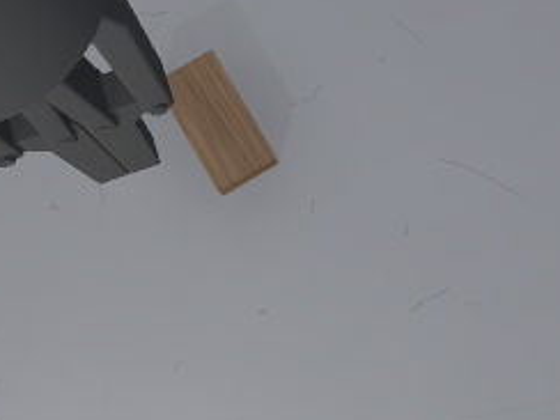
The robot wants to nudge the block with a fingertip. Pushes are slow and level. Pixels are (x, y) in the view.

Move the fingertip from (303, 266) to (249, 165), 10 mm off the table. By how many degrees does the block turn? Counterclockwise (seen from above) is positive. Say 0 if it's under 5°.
0
